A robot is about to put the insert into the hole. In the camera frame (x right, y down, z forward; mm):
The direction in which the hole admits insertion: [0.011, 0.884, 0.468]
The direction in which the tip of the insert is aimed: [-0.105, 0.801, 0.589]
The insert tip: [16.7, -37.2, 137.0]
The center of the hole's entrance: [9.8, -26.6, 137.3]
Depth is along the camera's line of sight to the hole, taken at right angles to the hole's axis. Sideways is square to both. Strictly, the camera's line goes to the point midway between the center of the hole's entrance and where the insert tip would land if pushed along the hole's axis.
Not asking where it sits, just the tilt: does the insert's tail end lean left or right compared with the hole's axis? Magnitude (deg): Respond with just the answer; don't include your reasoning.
Right, 7°
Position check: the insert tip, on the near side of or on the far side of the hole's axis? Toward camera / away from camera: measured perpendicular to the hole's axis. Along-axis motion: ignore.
Far side
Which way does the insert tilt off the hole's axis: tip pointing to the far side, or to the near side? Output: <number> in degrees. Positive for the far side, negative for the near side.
8
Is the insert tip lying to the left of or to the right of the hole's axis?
Right
